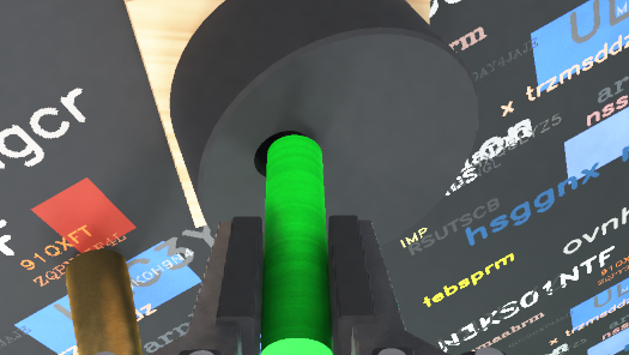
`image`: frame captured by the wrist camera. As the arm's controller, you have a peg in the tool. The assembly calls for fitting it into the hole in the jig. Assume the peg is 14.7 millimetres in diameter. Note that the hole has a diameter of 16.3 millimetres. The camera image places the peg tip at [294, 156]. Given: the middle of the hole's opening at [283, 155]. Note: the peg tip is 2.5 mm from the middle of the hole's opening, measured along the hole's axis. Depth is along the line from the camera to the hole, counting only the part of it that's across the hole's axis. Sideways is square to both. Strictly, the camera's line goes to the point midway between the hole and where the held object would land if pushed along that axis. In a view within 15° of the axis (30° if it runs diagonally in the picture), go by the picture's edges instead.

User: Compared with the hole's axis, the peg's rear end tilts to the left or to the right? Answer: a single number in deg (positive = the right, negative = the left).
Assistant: -18
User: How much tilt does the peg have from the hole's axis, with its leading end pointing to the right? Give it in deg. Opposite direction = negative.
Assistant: +18
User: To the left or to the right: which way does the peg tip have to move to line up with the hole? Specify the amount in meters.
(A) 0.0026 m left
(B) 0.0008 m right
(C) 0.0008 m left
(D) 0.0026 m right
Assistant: A
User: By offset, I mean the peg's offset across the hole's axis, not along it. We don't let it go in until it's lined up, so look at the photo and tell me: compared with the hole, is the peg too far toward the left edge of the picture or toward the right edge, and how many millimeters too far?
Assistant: Toward the right edge, 2.6 mm
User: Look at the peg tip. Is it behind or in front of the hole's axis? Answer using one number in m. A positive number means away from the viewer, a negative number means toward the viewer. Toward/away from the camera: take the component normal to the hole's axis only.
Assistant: -0.0001
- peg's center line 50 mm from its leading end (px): [296, 311]
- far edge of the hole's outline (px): [293, 174]
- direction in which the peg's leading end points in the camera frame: [-0.01, -0.70, 0.71]
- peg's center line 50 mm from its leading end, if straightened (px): [370, 298]
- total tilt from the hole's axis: 19°
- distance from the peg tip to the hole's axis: 0.0026 m
